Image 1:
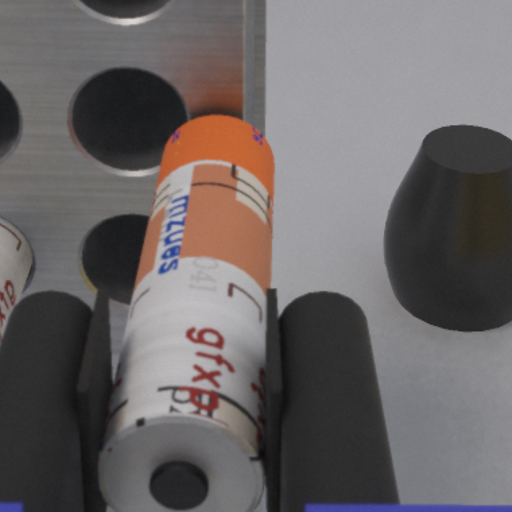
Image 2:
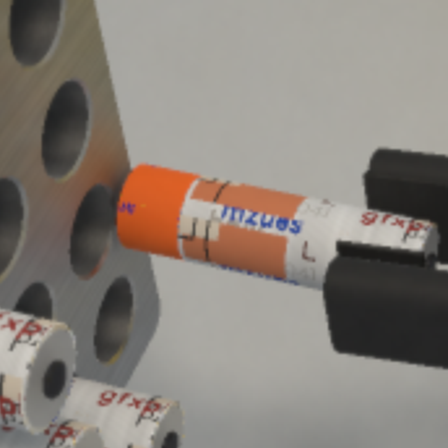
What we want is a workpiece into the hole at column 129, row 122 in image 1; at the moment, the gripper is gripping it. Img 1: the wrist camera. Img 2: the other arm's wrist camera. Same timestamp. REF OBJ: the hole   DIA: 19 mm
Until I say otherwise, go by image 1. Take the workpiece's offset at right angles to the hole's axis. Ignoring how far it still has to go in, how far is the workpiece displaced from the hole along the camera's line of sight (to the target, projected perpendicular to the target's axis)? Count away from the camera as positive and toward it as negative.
+3.3 mm
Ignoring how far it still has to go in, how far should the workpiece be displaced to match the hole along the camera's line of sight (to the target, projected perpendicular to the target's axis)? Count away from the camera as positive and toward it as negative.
-3.3 mm
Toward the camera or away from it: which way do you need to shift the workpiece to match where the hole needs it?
Toward
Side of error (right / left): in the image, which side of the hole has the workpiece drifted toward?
Right
